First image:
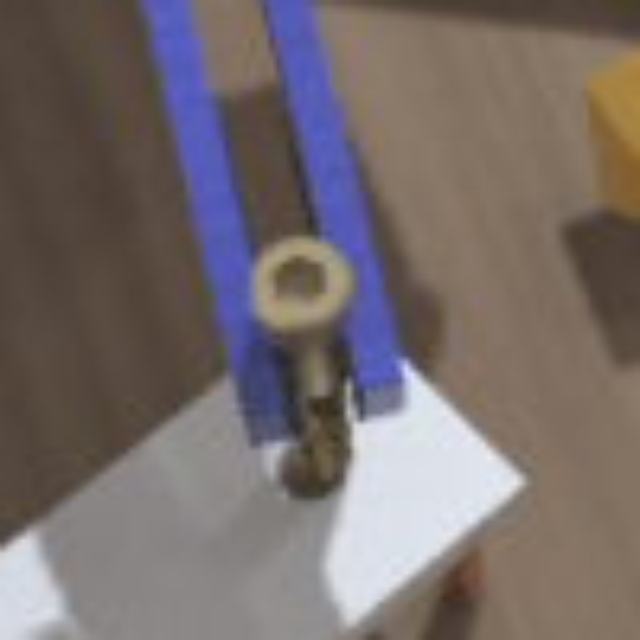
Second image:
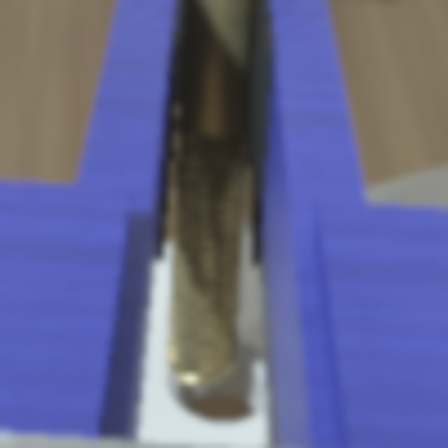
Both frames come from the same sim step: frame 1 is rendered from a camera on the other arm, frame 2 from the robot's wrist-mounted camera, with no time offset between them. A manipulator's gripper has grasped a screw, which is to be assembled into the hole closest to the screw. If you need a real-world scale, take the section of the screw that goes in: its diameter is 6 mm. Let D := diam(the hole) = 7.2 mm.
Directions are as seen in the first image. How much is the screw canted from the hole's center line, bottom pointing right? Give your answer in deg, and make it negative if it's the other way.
-1

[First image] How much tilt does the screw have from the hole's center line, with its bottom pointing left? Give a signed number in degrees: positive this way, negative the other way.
+1

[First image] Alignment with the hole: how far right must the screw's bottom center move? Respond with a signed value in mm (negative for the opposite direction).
-2

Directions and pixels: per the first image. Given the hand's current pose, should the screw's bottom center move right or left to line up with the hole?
left

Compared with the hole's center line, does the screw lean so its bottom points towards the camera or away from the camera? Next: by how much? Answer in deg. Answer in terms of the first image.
away, 6°

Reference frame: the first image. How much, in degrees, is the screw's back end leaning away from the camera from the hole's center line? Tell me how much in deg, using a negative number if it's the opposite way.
-6
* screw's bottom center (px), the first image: (325, 452)
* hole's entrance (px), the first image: (308, 464)
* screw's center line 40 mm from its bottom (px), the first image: (301, 296)
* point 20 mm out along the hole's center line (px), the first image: (288, 373)
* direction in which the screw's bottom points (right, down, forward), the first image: [0.04, 0.43, 0.90]
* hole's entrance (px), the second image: (222, 379)
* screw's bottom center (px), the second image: (200, 362)
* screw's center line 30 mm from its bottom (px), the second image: (218, 30)
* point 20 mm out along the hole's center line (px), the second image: (238, 179)
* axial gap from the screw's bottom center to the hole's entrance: 2 mm
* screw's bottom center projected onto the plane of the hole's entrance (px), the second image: (199, 377)
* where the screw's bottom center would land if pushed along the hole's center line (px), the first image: (326, 460)

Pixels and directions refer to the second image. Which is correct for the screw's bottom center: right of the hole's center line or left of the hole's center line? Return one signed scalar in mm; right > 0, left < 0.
-2
